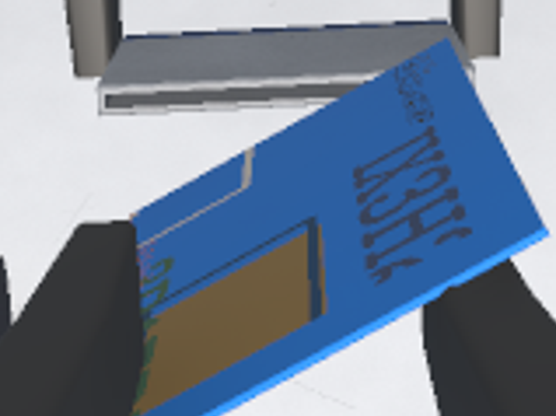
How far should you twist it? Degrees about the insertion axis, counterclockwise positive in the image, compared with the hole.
-27
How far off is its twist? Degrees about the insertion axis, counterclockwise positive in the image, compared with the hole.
+27
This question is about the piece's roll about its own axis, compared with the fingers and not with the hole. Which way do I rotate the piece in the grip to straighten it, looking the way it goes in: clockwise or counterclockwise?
clockwise
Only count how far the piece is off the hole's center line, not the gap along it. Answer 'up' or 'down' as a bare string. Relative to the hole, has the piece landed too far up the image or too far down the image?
down
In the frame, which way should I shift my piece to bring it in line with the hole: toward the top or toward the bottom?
top
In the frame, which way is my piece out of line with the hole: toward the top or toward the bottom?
bottom
